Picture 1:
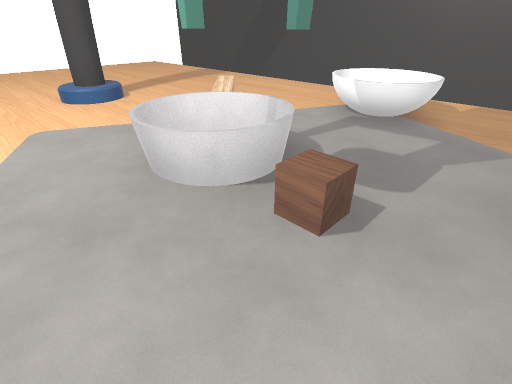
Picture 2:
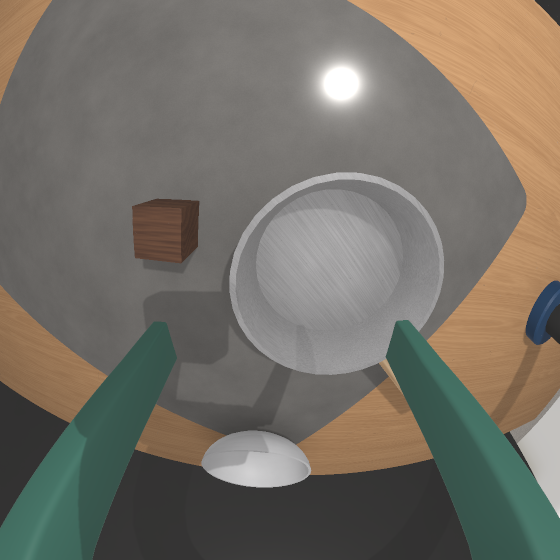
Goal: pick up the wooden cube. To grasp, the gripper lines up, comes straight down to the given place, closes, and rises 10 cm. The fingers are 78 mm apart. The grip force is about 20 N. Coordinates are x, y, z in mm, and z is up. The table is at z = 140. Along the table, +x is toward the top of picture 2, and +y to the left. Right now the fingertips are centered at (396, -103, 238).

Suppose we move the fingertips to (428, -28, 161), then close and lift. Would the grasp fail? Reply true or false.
false
